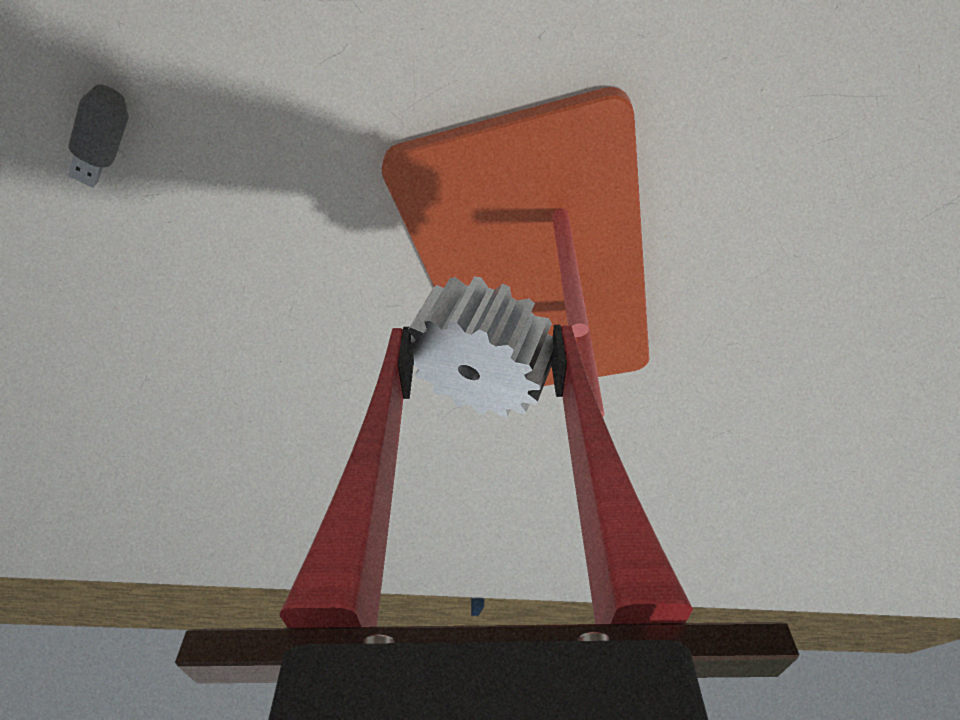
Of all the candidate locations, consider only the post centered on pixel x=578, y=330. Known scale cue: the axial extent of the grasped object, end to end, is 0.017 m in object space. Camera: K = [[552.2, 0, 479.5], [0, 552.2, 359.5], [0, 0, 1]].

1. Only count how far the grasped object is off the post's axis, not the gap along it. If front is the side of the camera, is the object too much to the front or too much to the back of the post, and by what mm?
Too much to the front, 13.2 mm.

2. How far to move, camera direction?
13.2 mm away from the camera.

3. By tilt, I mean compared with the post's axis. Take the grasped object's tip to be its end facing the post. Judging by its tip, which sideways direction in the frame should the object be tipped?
Left

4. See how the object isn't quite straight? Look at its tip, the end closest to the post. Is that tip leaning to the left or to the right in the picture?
Right

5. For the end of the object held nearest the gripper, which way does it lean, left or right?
left

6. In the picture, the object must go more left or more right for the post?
More right

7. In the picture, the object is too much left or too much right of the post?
Too much left
